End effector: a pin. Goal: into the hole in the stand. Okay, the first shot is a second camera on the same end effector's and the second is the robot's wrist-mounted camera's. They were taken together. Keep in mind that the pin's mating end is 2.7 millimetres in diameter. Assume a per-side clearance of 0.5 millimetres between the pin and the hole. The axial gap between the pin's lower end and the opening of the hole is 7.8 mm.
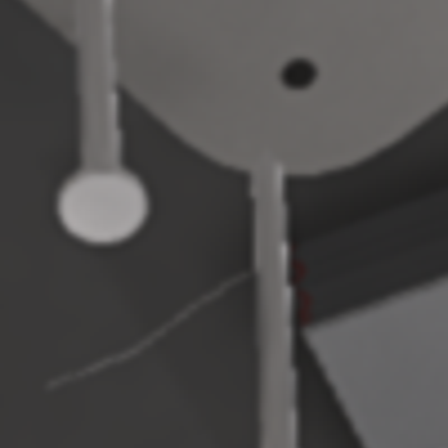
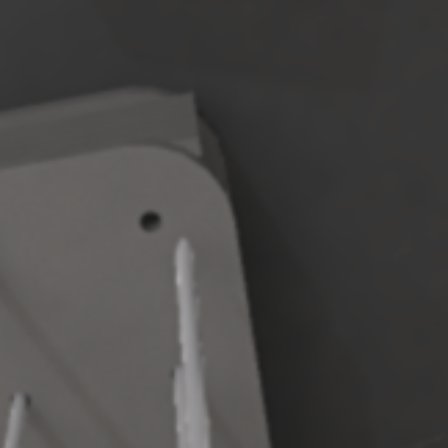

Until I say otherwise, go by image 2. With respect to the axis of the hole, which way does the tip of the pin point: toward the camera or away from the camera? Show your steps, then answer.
Tip at (183, 238)
30 mm back along its center line: (192, 358)
If it were straight, that would be at (190, 335)
The difference has a component of 24.7 px away from the camera
At about 6.38 px/mm, that's 24.7 / 6.38 = 3.9 mm
Its back end leans asin(3.9 / 30) = 7° that way, so its tip points toward the camera
So: toward

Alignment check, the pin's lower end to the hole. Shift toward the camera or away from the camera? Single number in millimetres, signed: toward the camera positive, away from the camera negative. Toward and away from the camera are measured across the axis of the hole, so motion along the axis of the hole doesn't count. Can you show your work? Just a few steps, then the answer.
Image 2: tip at (183, 238), hole at (150, 221)
Image 1: tip at (266, 149), hole at (299, 74)
Let g be the gap along the axis, d the offset away from image 2's camera, and s the offset to the right in image 2
s ≈ 5.0 mm
In image 2 it looks 2.7 mm out along the axis: 0.41 g + 0.91 d - 0.03 s = 2.7
In image 1 it looks 6.3 mm out along the axis: 0.56 g - 0.76 d + 0.32 s = 6.3
Solving: g = 7.8 mm, d = -0.4 mm
So: -0.4

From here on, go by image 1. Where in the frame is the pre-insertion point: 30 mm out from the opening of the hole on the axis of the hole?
(336, 269)

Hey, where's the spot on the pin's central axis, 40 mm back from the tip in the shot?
(277, 405)

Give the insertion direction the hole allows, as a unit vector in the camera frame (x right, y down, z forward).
[-0.08, -0.72, 0.69]

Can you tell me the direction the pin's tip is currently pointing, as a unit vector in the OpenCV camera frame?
[0.00, -0.65, 0.76]

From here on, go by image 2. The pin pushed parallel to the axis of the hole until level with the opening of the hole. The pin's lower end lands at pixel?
(181, 217)

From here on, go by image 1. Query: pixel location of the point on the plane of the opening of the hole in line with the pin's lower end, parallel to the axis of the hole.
(259, 103)

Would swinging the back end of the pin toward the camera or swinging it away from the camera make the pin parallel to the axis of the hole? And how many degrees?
away, 7°

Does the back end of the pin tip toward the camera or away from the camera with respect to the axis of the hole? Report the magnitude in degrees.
toward, 7°

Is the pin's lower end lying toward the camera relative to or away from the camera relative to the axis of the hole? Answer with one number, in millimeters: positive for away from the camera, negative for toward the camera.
+2.4

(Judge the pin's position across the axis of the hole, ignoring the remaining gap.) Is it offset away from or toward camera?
Away
